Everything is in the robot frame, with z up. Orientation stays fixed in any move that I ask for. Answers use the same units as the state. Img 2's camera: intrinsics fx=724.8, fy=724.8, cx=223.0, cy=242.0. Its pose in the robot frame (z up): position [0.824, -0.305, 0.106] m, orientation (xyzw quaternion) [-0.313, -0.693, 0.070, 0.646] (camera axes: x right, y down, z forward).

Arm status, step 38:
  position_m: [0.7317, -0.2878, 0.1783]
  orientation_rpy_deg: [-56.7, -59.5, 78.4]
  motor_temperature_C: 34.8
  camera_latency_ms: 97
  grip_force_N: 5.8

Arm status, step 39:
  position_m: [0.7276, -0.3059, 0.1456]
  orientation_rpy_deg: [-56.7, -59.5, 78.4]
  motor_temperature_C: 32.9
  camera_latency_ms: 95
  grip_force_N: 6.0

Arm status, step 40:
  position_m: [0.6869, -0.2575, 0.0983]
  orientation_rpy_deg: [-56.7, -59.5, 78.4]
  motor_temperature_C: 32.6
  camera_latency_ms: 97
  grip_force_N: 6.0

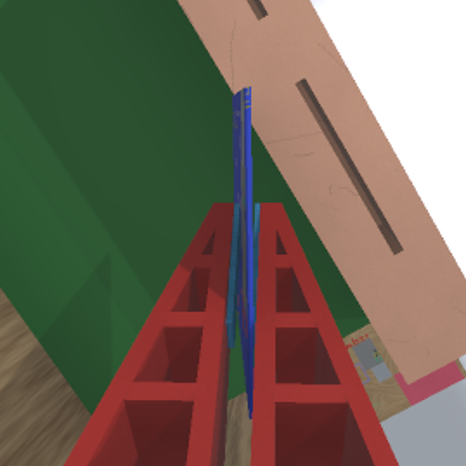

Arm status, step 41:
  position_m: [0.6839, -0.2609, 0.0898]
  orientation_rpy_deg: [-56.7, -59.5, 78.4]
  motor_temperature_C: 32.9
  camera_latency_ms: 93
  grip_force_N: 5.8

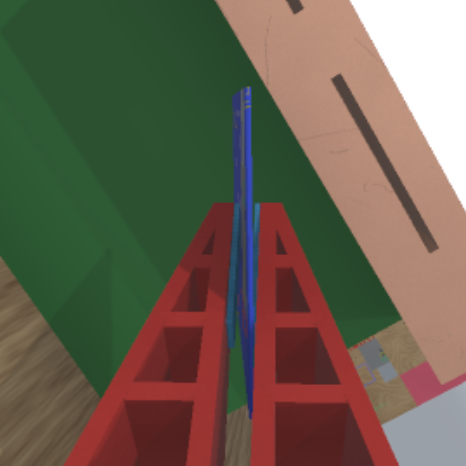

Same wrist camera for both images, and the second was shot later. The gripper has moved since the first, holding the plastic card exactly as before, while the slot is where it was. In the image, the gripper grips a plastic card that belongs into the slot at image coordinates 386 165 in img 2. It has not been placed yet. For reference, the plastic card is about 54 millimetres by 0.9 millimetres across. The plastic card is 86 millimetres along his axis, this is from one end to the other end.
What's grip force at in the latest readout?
5.8 N
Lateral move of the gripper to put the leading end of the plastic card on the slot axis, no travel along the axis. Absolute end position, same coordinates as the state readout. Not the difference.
[0.6857, -0.2465, 0.1291]
